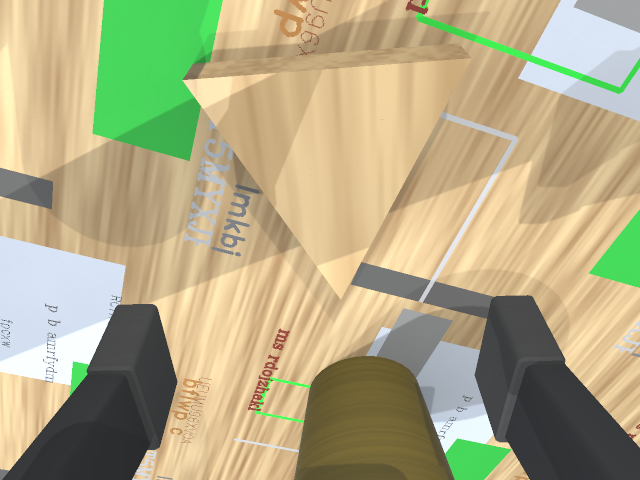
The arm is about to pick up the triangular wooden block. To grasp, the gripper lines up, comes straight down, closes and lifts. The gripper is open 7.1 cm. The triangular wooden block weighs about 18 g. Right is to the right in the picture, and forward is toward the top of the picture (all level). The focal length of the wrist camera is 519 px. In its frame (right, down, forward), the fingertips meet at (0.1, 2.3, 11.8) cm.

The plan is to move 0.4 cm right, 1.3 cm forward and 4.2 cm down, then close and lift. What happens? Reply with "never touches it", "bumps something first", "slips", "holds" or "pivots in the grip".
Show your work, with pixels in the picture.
Open fingertips: (211, 200) and (465, 194)
Their height above the table: 0.7 cm
Way in: clear.
The fingers overlap it by 0.6 cm from their tips.
Width at the pads: 4.1 cm
Once gripped, the pads press on it about 25° from head-on.
Weight: about 18 g
Center of mass: (331, 150), 1.3 cm horizontally from the middle of where it's gripped
The pads can hold that.
Answer: holds

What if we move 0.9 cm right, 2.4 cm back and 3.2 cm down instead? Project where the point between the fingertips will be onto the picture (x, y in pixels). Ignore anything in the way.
(351, 320)

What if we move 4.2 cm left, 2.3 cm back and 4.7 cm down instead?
(194, 287)

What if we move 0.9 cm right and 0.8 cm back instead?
(363, 365)

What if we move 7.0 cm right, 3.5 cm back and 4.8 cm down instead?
(525, 311)

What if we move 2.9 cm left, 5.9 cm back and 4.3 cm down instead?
(242, 370)

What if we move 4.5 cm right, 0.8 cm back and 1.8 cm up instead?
(540, 433)
